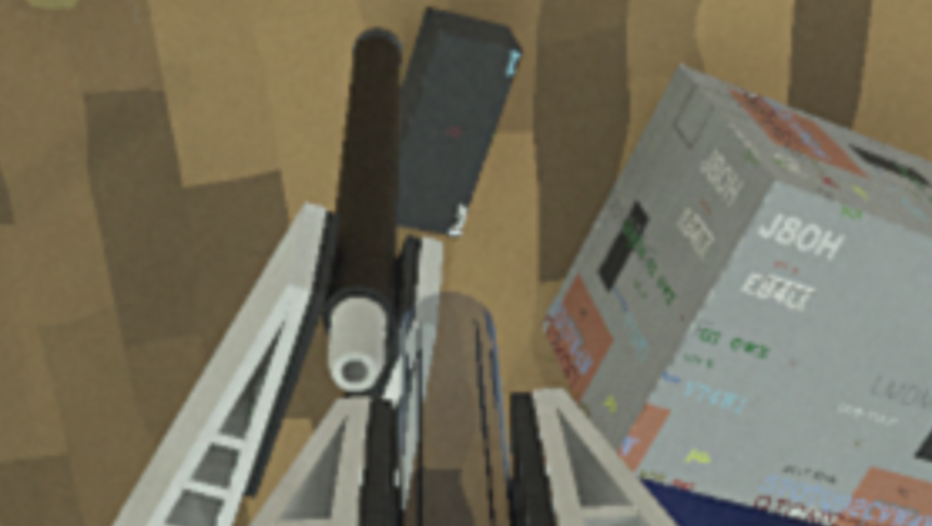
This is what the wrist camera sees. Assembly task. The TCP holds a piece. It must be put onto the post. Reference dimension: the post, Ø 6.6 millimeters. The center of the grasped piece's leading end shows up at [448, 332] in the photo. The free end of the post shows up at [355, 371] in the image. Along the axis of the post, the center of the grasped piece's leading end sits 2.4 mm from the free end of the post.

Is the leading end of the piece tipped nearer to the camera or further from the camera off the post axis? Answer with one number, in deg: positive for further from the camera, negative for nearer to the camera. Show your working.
Leading end at [448, 332]
30 mm back along its center line: [454, 482]
If it were straight, that would be at [454, 482]
The difference has a component of 0.0 px nearer to the camera
At about 8.76 px/mm, that's 0.0 / 8.76 = 0.0 mm
Its rear end leans asin(0.0 / 30) = 0° that way
Answer: 0

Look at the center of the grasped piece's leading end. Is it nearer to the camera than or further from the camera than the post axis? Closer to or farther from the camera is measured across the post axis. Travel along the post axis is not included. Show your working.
Leading end at [448, 332], post at [355, 371]
Gap along the axis ≈ 2.4 mm
Pushed straight on, it lands at [447, 322]
Its miss has a component of 51.1 px nearer to the camera
Scale that way ≈ 7.6 px/mm
Offset = 51.1 / 7.6 = 6.7 mm
Answer: nearer

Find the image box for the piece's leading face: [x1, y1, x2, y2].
[401, 290, 495, 373]

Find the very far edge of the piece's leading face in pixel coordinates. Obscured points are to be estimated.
[446, 373]

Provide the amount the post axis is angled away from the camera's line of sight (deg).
30°

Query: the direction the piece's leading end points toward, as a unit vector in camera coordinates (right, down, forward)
[-0.04, -0.47, 0.88]
